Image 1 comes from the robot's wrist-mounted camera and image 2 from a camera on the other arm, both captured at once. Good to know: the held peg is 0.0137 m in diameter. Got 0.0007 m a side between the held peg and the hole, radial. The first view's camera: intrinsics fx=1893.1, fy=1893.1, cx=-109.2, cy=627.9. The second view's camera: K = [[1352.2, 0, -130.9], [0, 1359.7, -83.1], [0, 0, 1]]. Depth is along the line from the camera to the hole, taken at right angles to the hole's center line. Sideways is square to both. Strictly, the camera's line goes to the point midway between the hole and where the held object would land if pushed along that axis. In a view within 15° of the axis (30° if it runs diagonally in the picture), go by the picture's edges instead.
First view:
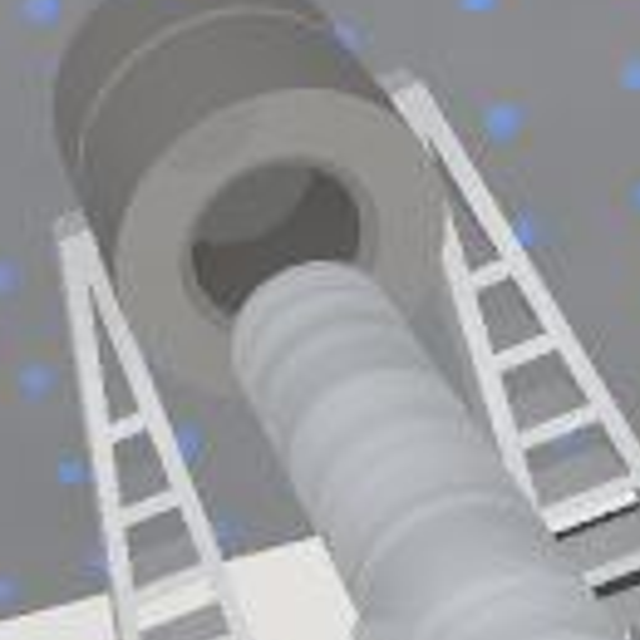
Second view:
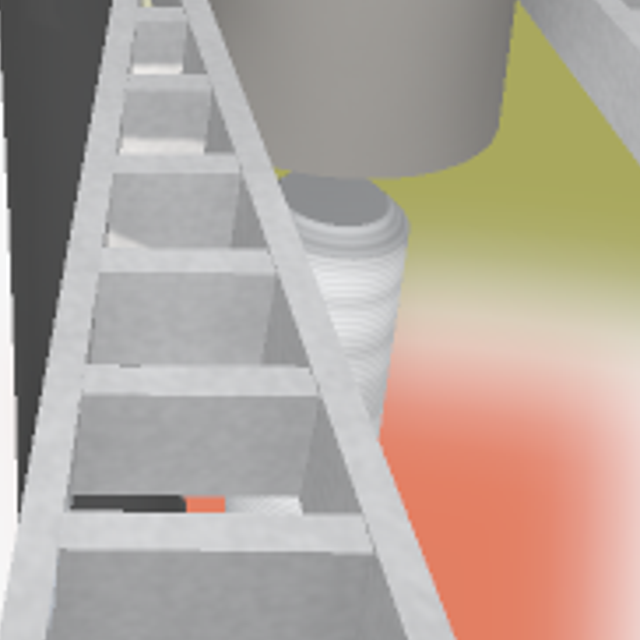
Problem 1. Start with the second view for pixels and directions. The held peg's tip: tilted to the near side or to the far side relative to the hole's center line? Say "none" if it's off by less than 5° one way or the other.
none
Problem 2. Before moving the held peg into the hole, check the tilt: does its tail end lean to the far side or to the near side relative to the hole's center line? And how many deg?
1° to the far side
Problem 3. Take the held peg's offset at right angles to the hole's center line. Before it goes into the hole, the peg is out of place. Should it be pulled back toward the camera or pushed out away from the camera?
Pushed out
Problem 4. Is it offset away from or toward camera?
Toward
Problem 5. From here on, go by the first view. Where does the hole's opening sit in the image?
(280, 251)
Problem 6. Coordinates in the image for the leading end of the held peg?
(304, 326)
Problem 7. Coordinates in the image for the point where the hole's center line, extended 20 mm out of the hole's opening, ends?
(342, 361)
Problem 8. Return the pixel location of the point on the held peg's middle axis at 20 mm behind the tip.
(373, 441)
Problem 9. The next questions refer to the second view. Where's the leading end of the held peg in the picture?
(333, 195)
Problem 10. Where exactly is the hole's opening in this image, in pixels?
(323, 95)
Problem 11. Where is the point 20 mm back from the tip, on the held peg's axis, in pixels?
(311, 372)
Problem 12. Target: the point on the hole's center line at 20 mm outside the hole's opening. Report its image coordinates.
(307, 281)
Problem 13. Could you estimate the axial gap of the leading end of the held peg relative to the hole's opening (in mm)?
9.1
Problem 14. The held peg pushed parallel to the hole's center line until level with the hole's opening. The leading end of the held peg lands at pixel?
(341, 107)
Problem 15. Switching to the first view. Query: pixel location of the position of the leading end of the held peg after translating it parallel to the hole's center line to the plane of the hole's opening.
(278, 278)
